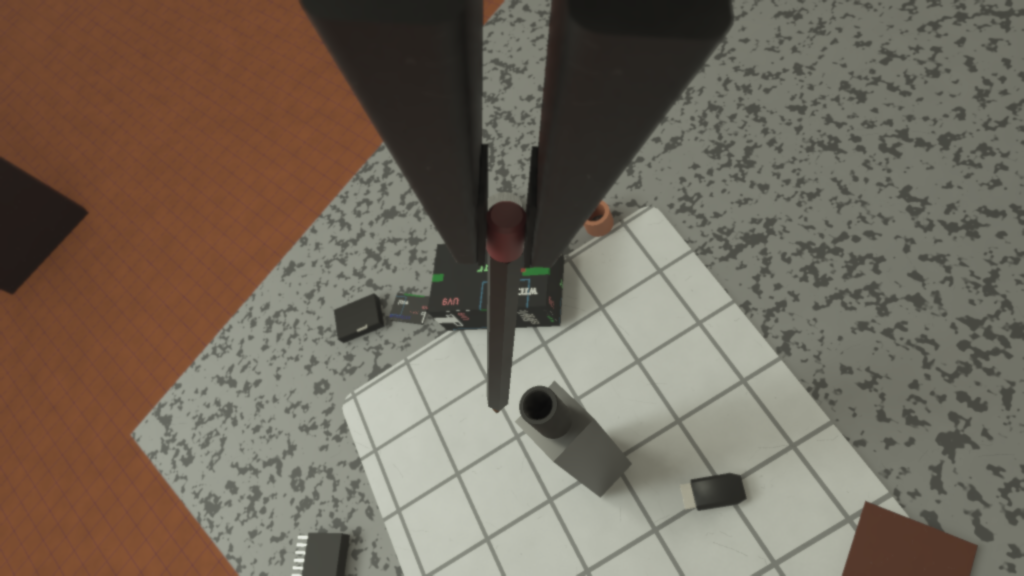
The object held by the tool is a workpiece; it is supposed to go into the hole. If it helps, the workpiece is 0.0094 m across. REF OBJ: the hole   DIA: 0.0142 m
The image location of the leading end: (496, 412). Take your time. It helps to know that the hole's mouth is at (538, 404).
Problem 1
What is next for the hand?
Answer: Tilt the workpiece's tail end 20° left, pivoting on its leading end. Shift the workpiece 7 mm right and 14 mm up in the image. Then push it straight in.
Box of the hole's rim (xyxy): [524, 390, 552, 419]
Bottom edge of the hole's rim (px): (538, 419)
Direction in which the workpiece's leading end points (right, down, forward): [-0.03, 0.47, 0.88]
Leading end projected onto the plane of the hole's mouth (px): (525, 434)
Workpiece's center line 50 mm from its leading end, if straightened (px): (450, 376)
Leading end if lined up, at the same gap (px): (511, 379)
